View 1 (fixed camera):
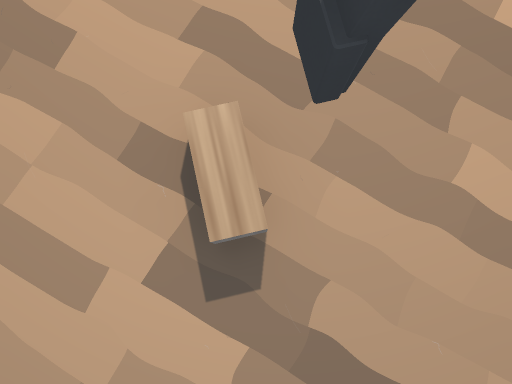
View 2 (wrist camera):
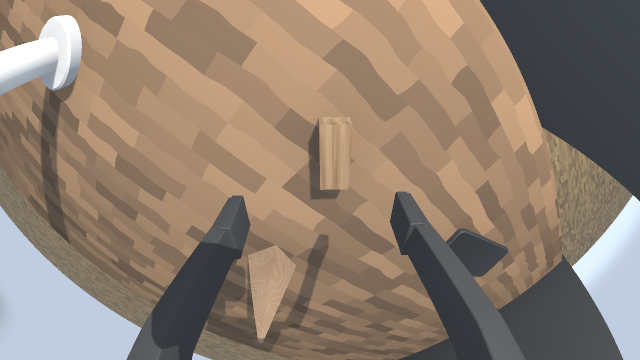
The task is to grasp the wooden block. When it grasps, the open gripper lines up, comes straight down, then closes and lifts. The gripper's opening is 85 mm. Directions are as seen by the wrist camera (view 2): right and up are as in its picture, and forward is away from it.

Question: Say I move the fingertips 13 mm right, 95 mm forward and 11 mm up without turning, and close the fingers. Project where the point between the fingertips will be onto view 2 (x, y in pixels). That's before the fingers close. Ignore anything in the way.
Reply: [333, 185]

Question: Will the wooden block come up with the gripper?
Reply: Yes.

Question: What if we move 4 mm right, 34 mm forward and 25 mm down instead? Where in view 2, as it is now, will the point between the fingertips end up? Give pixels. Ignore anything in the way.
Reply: [324, 238]

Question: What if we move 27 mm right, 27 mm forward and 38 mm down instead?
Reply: [357, 258]

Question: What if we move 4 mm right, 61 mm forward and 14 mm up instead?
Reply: [324, 184]

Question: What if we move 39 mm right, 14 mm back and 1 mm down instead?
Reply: [394, 213]
